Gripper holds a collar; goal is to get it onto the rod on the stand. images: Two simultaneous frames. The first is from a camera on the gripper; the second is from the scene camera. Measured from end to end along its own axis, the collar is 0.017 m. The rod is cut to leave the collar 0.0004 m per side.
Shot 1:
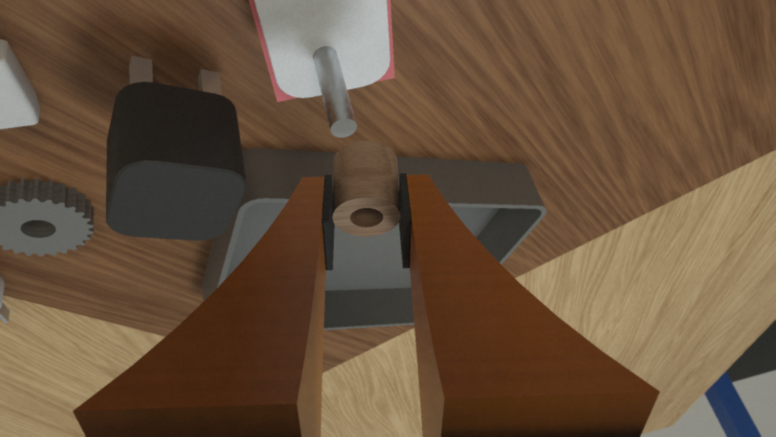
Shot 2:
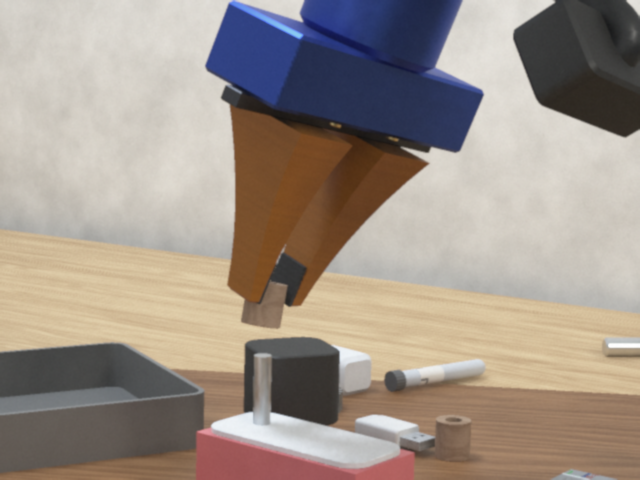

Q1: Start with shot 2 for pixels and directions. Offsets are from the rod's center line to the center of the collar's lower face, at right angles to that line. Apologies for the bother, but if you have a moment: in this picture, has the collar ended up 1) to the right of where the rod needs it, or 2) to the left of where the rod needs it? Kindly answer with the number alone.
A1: 2
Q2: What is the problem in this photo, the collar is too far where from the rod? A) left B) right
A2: A
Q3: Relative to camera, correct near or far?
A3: Far
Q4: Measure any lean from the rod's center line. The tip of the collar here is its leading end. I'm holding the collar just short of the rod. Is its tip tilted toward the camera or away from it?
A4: Toward the camera.
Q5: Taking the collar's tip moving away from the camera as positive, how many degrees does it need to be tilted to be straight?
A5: 6.9°
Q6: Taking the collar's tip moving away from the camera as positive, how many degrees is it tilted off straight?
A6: -6.9°
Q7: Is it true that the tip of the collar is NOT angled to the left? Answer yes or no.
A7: no
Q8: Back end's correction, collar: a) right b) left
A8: b
